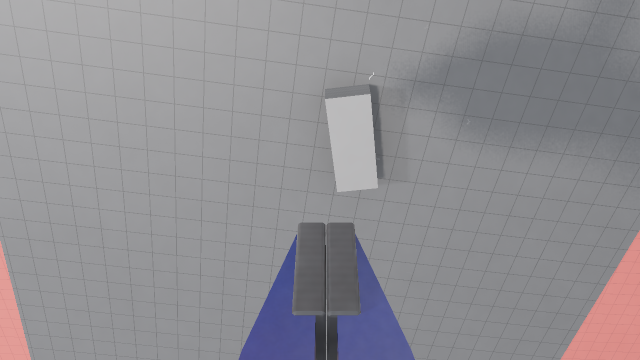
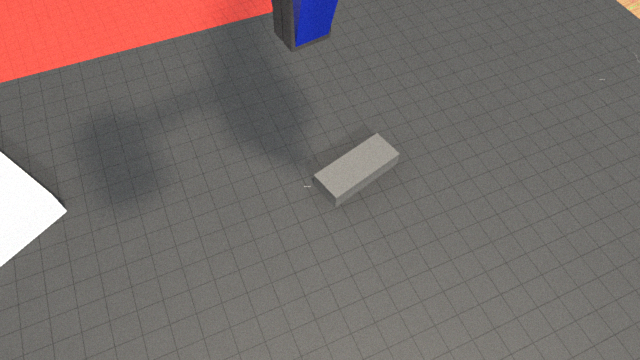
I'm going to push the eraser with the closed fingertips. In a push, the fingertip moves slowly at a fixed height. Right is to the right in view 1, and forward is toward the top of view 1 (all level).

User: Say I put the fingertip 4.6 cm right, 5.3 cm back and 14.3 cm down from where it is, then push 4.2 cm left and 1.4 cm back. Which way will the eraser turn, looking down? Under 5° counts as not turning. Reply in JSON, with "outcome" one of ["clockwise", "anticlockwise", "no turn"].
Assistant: {"outcome": "clockwise"}
